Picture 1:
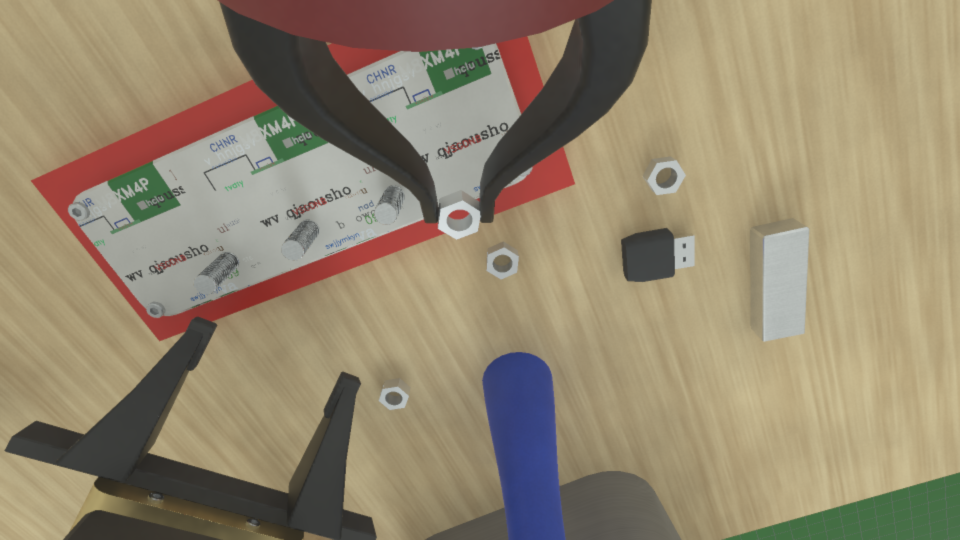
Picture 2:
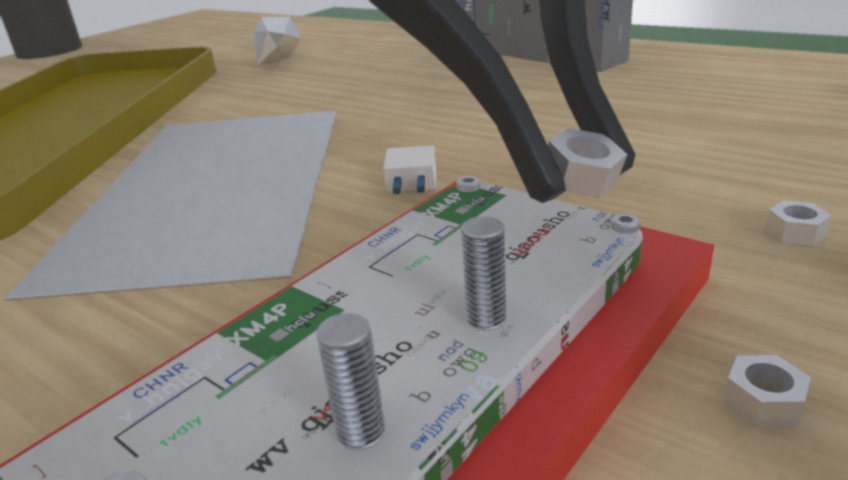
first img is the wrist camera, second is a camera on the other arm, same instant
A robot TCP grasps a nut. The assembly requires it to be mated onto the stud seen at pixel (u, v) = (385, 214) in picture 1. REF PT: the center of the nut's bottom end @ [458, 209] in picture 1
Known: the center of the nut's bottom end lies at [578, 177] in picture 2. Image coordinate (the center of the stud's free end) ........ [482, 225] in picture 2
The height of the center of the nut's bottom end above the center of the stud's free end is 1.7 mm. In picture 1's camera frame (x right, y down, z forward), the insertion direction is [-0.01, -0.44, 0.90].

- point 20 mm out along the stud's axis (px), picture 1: [375, 237]
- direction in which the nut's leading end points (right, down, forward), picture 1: [-0.10, -0.63, 0.77]
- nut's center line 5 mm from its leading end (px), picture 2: [585, 155]
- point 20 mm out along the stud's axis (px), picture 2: [478, 118]
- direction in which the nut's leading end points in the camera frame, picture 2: [-0.11, 0.78, 0.62]
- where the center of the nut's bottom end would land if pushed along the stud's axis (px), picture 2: [578, 185]
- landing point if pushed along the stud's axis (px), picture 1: [458, 207]
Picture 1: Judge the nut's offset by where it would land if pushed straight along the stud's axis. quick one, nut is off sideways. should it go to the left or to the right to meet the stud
to the left
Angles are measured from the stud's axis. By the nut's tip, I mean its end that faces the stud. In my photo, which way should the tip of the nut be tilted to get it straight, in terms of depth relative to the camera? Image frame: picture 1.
Away from the camera
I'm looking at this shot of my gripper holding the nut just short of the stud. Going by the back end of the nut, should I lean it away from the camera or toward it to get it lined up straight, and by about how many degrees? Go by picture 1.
Toward the camera, 11°
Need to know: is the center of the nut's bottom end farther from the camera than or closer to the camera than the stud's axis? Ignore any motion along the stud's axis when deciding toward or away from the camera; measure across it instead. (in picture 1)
closer
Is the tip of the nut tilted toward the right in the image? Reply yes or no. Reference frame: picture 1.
no
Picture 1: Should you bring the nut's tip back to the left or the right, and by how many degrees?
The right, 9°
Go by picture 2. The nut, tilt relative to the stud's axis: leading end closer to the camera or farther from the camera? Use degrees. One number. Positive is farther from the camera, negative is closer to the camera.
7
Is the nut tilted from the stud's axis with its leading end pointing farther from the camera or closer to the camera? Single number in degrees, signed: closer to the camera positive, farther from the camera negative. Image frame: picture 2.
-7
